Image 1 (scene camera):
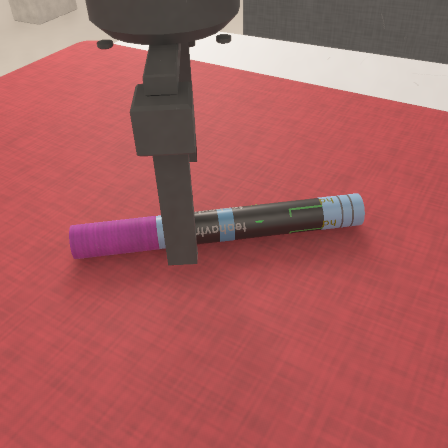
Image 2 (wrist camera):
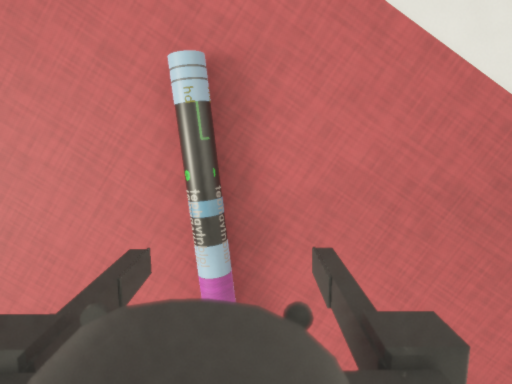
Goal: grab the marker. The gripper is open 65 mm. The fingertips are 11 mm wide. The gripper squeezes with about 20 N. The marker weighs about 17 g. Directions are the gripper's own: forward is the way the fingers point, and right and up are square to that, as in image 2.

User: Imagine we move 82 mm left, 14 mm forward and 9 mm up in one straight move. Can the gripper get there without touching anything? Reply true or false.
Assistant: true

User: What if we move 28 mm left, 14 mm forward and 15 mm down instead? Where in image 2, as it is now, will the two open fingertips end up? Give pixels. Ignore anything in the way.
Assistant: [99, 280] and [243, 279]

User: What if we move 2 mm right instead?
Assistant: [157, 260] and [317, 259]

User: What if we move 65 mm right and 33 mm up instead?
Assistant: [314, 178] and [481, 176]

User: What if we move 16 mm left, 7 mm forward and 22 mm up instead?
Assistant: [115, 202] and [272, 201]

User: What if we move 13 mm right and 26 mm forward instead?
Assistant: [194, 240] and [329, 239]

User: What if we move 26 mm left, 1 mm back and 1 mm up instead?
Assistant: [86, 258] and [248, 257]
